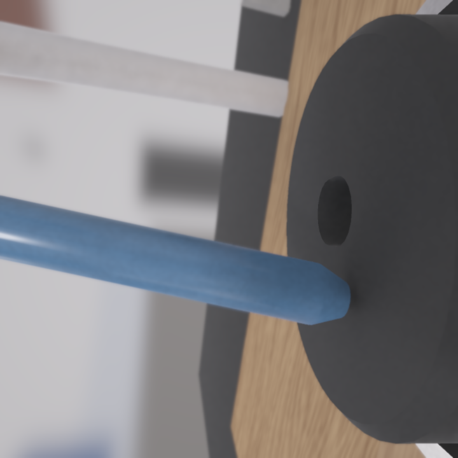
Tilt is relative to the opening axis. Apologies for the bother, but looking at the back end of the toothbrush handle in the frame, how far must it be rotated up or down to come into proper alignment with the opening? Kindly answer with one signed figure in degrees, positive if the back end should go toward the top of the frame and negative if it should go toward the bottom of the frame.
-12°
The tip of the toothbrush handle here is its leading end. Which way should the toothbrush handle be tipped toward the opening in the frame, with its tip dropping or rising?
rising
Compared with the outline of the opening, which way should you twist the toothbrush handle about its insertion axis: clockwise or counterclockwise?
Twist it clockwise.
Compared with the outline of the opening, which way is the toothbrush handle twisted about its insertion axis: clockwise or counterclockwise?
It's twisted counterclockwise.
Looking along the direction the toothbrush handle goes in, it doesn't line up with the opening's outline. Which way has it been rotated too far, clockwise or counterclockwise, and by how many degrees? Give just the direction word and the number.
counterclockwise 9
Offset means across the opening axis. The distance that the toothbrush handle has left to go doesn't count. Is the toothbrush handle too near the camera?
Yes
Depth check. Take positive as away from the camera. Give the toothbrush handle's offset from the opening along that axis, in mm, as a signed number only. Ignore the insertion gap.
-5.9
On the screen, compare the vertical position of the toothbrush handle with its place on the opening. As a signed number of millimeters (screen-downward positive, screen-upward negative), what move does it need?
-12.4 mm
